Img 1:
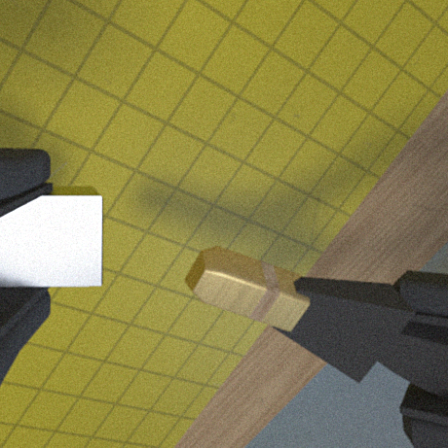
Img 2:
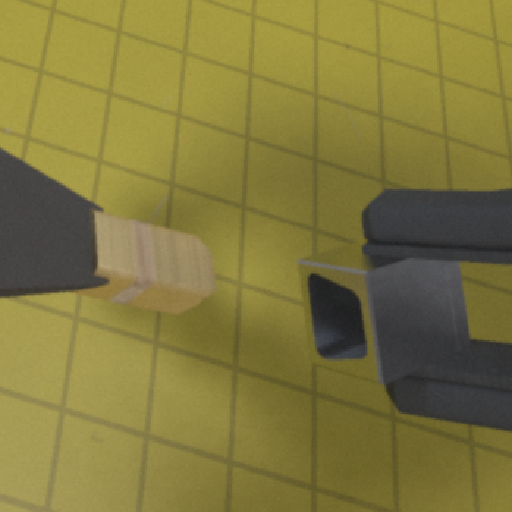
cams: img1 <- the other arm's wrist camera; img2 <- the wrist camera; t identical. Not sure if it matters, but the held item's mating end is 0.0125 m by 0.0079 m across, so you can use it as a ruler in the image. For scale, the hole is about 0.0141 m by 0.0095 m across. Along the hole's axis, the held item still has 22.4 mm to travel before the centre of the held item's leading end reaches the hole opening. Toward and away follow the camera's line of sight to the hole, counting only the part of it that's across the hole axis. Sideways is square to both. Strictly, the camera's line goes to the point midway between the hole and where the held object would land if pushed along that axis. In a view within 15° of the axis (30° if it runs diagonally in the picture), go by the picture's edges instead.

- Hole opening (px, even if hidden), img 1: (98, 233)
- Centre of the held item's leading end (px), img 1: (195, 272)
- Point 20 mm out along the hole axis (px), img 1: (195, 232)
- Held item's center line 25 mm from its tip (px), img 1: (296, 306)
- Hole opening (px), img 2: (337, 320)
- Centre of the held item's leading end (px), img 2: (201, 273)
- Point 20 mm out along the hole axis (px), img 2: (256, 349)
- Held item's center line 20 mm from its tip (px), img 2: (101, 250)
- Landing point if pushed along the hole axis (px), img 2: (290, 248)
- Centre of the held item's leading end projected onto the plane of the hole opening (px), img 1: (94, 273)
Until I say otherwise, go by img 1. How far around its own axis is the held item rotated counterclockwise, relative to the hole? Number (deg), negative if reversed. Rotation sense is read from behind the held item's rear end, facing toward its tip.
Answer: 21
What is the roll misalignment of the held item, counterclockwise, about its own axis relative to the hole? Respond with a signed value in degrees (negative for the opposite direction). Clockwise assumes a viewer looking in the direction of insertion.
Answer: 21
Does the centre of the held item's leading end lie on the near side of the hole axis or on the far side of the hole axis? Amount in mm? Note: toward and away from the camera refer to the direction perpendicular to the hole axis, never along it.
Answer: Far side, 9.7 mm
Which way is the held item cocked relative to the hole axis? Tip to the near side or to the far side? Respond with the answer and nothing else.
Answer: Near side
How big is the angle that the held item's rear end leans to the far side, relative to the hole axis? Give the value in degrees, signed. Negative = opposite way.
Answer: 10
